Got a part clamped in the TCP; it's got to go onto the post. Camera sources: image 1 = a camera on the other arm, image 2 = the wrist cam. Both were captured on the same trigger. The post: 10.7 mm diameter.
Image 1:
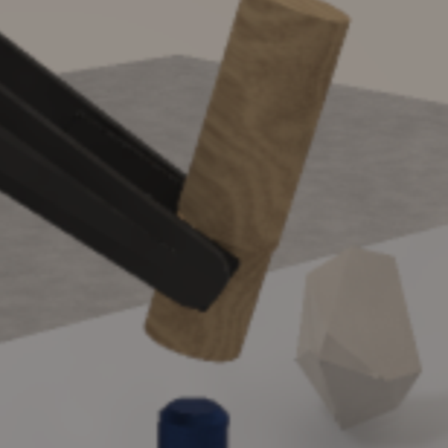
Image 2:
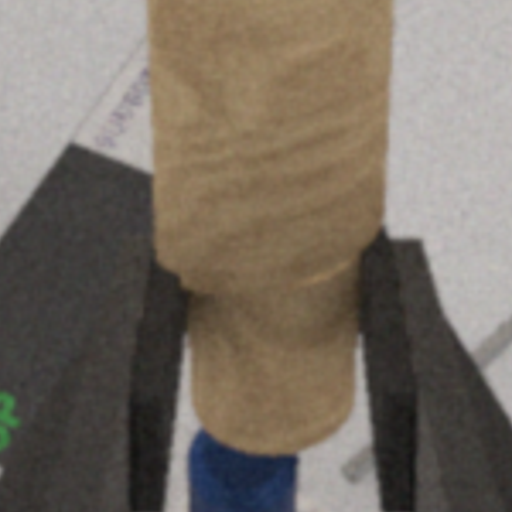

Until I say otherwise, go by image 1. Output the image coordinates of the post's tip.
[193, 405]

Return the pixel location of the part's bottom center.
[191, 341]

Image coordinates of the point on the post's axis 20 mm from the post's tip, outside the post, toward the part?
[197, 278]

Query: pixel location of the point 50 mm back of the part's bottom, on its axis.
[292, 17]

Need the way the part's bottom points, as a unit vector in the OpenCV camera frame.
[-0.26, 0.91, 0.33]

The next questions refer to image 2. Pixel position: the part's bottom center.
[273, 393]

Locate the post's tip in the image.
[243, 451]

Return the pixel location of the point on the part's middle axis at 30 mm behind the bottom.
[273, 118]

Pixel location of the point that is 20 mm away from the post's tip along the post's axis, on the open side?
[244, 335]

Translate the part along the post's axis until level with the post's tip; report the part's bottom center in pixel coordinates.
[270, 454]

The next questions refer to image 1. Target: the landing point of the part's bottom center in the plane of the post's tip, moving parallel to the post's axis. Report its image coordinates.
[189, 411]

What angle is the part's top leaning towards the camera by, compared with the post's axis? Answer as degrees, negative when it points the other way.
1

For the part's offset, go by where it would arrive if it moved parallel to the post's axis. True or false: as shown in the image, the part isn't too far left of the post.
False

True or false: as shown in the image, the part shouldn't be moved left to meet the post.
True

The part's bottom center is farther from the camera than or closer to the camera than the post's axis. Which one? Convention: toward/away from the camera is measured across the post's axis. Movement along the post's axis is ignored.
Closer

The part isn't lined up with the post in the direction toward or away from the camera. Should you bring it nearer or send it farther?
Farther

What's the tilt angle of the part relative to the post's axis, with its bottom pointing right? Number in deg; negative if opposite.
-15

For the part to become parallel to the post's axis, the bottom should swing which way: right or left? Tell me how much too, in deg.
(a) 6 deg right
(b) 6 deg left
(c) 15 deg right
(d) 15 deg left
c
